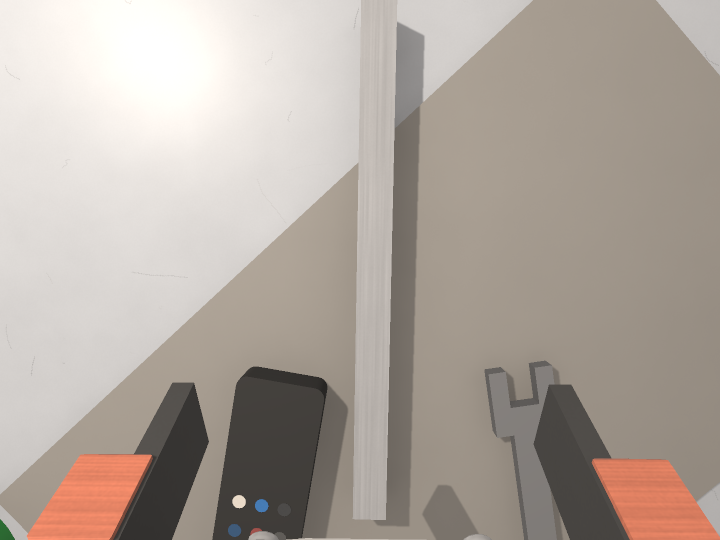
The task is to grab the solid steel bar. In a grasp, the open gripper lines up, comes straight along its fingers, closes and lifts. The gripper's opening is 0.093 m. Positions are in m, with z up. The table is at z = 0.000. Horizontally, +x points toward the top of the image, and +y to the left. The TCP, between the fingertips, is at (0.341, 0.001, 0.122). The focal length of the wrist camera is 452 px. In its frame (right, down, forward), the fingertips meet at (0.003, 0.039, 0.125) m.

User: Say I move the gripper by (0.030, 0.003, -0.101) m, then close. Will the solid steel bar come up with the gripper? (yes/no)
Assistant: yes

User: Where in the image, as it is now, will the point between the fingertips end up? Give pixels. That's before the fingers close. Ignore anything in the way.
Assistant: (364, 274)

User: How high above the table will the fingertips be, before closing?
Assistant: 0.021 m
